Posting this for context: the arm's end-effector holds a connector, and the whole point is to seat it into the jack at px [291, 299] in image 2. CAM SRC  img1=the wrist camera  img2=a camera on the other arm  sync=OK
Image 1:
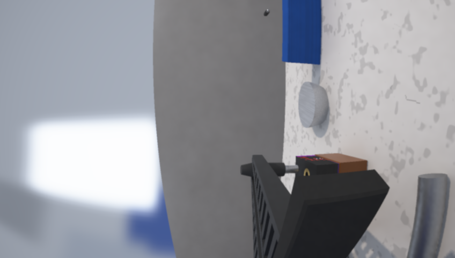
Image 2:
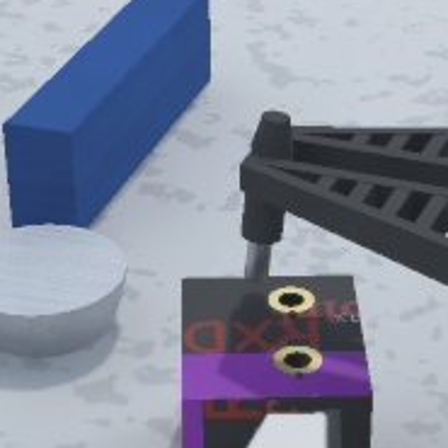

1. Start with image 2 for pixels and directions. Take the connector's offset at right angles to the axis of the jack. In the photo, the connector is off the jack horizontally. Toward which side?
The left side

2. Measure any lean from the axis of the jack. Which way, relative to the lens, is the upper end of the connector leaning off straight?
Away from the lens

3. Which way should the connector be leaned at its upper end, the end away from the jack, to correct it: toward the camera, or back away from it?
Toward the camera

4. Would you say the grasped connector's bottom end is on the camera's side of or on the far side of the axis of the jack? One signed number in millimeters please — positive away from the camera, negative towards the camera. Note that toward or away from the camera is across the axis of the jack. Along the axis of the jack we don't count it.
2.9
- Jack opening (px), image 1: (306, 176)
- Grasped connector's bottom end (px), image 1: (297, 169)
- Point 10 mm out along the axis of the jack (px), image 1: (292, 177)
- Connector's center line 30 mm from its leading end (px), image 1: (255, 169)
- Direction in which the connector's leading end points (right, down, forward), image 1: [0.99, 0.04, 0.11]
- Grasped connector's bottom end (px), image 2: (255, 278)
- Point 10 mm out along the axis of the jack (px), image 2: (292, 261)
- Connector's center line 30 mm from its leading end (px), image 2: (271, 156)
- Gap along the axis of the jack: 3.7 mm
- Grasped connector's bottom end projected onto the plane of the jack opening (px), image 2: (255, 292)
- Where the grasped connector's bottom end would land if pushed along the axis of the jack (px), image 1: (302, 168)
